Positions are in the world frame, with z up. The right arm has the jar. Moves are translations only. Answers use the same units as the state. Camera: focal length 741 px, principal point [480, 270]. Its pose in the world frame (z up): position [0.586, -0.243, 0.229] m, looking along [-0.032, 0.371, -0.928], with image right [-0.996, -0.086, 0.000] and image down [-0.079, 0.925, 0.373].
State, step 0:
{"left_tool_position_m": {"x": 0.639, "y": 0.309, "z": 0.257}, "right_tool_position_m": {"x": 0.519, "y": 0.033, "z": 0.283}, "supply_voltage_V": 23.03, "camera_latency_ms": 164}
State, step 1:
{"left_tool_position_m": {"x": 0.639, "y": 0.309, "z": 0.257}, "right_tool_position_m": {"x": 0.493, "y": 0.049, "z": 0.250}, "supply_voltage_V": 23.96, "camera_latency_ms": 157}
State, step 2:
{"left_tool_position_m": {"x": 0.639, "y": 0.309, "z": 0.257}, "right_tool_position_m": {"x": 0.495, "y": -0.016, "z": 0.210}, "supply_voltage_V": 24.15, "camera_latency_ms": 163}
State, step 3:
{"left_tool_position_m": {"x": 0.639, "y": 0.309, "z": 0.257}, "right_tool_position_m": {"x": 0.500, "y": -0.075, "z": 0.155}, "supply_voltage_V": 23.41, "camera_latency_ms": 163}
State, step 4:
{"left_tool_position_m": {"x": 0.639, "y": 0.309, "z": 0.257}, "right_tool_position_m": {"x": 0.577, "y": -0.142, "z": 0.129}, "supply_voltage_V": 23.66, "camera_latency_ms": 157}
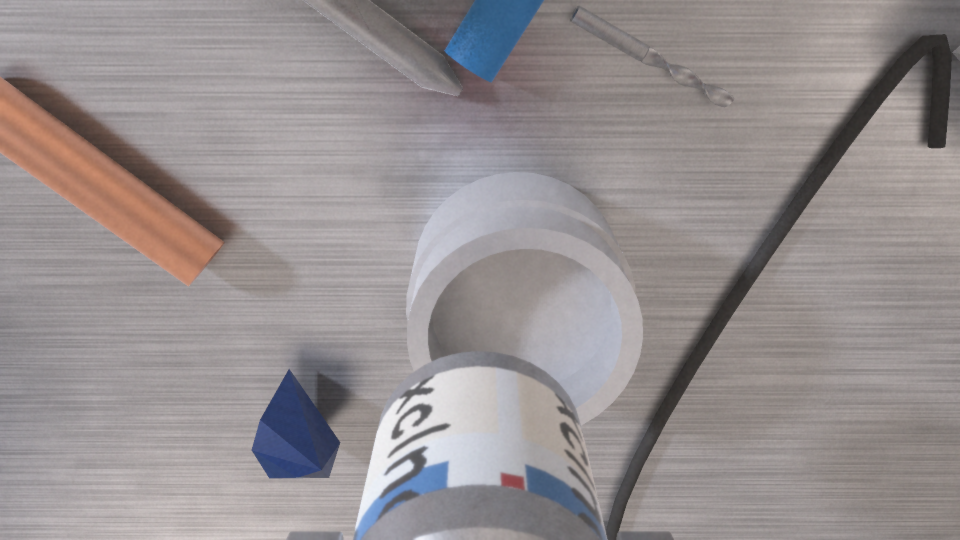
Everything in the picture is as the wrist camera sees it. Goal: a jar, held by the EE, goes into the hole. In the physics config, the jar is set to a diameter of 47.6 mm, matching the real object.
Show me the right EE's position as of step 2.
{"x": 0.495, "y": -0.016, "z": 0.210}
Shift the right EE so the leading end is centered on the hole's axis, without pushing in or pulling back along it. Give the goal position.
{"x": 0.565, "y": -0.148, "z": 0.129}
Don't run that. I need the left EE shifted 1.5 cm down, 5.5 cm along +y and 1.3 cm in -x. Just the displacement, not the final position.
{"x": -0.013, "y": 0.055, "z": -0.015}
